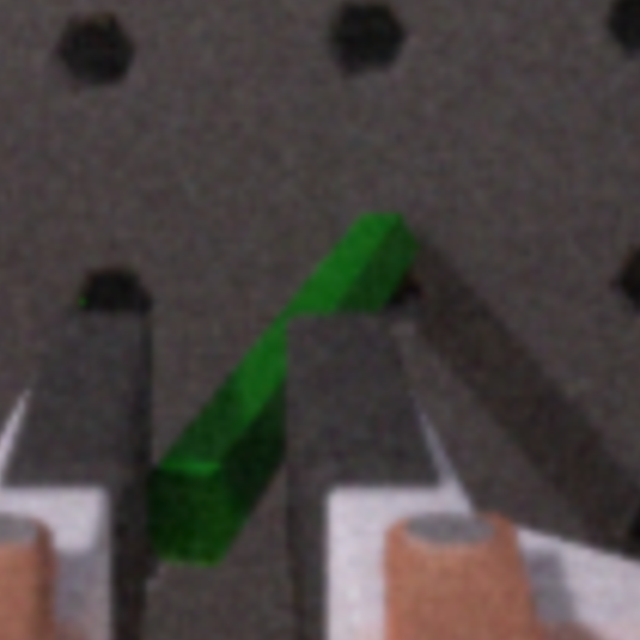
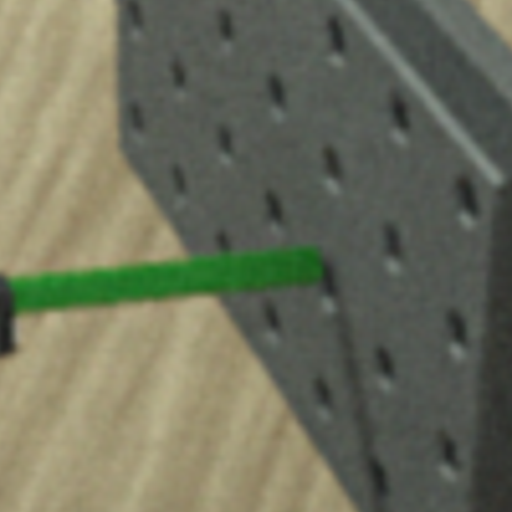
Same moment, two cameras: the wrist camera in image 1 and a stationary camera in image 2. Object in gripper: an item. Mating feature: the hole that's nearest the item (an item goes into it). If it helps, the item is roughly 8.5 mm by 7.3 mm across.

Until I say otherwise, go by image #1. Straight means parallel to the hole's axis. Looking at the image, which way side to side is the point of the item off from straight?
Right

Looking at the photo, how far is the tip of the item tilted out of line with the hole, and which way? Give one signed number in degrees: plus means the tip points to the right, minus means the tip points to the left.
9°

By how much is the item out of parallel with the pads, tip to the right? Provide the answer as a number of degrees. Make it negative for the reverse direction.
14

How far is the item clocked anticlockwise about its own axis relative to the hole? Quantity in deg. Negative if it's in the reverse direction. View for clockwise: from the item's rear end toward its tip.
-4

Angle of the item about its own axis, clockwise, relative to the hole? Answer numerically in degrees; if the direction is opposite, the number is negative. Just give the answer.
4

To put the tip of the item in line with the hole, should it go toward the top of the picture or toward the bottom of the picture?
down

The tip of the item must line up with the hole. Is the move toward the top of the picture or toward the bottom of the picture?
down
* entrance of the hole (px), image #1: [383, 296]
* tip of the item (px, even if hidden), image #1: [383, 244]
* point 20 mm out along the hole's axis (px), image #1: [384, 345]
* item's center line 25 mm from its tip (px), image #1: [342, 300]
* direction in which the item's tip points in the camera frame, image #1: [0.24, -0.12, 0.96]
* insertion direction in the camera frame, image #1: [0.09, -0.12, 0.99]
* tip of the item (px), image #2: [319, 264]
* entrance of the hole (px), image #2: [327, 287]
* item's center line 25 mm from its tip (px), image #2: [202, 276]
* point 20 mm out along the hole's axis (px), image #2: [238, 306]
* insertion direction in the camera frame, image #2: [0.94, -0.23, 0.26]
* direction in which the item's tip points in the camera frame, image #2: [0.98, -0.12, 0.15]
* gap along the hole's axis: 2.0 mm
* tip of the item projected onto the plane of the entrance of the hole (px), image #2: [328, 262]
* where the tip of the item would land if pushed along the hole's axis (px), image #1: [383, 240]

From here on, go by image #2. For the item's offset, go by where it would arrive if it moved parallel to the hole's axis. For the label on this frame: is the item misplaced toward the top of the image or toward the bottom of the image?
Top

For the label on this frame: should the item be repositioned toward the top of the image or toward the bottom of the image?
Bottom

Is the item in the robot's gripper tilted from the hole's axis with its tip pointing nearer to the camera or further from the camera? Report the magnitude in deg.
nearer, 7°

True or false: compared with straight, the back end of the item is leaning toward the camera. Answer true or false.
false
